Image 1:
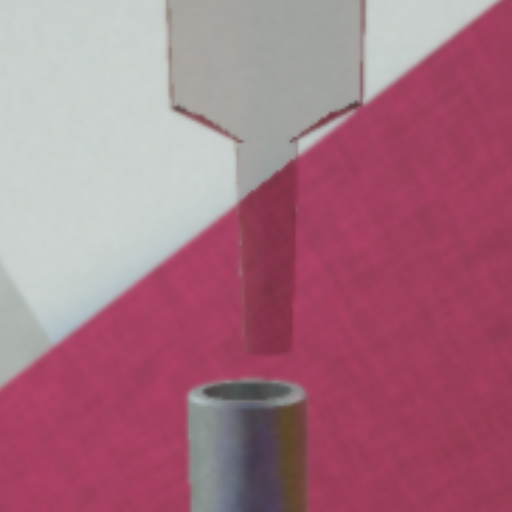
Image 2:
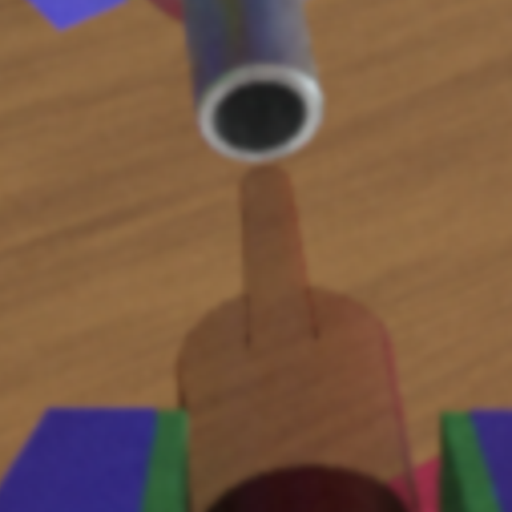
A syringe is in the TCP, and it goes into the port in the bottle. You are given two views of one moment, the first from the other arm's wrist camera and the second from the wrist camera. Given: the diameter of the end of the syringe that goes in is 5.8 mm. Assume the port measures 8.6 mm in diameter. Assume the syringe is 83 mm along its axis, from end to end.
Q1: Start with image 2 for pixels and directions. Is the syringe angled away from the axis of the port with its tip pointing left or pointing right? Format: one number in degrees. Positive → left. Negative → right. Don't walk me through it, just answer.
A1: -2

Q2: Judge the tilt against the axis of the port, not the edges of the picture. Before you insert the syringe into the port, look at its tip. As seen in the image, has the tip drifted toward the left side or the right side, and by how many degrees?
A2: The right side, 2 degrees

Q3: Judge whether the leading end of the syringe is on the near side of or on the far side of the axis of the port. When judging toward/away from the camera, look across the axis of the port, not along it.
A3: Far side

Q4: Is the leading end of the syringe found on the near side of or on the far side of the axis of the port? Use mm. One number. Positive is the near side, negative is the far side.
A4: -5.4

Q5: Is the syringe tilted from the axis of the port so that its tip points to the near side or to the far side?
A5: Far side

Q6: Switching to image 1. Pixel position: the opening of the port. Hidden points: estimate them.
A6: (247, 390)

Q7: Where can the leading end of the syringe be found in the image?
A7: (268, 349)

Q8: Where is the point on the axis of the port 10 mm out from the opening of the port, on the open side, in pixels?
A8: (245, 285)

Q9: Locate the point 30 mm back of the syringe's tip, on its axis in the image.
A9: (265, 21)

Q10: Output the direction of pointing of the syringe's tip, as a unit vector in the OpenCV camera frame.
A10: [0.02, 0.92, 0.40]

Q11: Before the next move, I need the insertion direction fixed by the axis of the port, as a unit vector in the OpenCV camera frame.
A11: [0.02, 0.95, 0.31]

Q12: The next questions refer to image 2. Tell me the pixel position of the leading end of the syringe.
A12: (265, 184)

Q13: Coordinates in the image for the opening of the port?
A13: (260, 117)

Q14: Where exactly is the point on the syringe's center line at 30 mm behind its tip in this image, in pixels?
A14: (292, 431)

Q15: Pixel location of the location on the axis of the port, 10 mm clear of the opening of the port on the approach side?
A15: (272, 196)

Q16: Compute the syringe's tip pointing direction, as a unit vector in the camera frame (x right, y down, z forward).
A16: [-0.07, -0.67, 0.74]

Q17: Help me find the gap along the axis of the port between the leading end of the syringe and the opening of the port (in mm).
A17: 3.0 mm

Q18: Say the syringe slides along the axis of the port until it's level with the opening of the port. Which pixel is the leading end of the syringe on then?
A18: (261, 161)

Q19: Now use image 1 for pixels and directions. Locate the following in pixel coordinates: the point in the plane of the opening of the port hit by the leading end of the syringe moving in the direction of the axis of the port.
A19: (268, 379)

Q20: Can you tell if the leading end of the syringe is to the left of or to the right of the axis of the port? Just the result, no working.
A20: Right

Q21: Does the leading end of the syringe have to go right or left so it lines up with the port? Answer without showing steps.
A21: Left
